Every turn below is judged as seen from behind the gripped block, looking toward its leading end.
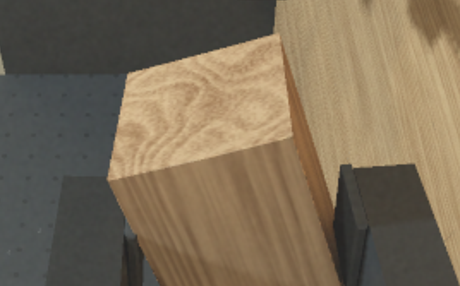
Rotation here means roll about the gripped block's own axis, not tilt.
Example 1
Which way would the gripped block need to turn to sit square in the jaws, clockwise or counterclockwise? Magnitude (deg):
clockwise, 17°

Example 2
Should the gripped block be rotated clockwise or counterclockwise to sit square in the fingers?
clockwise
